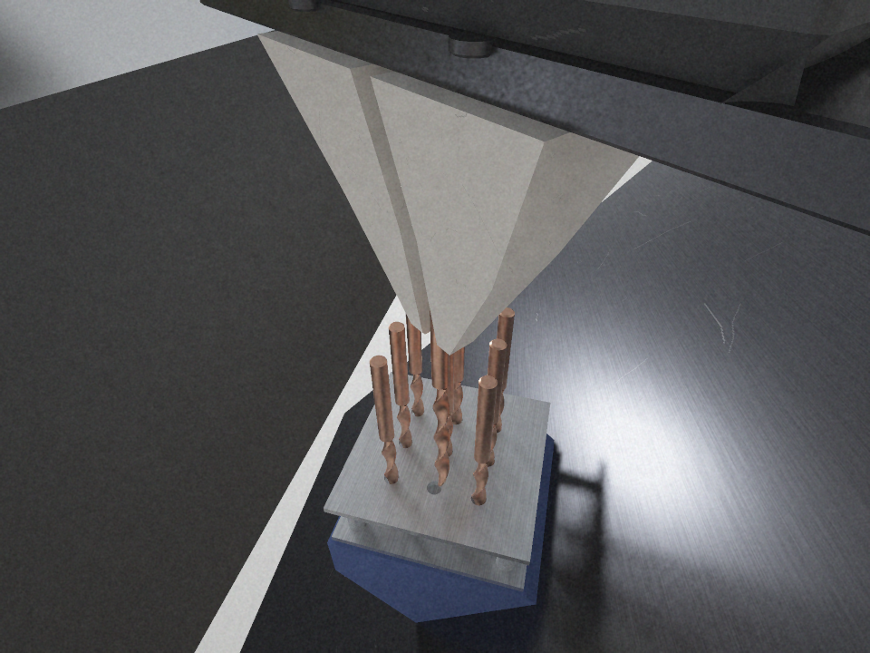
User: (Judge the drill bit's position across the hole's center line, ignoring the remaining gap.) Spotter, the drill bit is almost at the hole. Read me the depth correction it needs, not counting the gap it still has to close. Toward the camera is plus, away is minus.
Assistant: -2.3 mm
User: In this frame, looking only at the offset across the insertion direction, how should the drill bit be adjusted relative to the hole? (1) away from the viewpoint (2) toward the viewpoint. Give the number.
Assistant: 1
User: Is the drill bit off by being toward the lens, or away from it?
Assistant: Toward the lens, 2.3 mm.
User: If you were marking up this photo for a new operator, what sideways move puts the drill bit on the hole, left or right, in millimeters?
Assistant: Left, 2.1 mm
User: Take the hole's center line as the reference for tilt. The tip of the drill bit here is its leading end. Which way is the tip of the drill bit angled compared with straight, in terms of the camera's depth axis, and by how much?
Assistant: Toward the camera, 5°
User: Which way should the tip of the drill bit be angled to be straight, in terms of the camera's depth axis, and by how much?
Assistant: Away from the camera, 5°
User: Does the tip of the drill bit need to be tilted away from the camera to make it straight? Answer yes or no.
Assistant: yes
